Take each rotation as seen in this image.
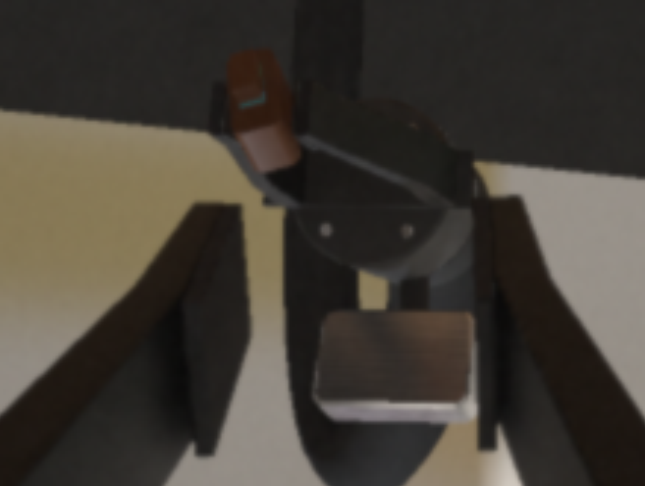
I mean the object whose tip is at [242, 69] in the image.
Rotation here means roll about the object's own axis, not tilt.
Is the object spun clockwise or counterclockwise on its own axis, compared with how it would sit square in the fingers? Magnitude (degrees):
counterclockwise, 19 degrees
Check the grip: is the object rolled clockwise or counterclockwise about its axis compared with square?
counterclockwise
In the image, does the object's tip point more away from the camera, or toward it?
toward
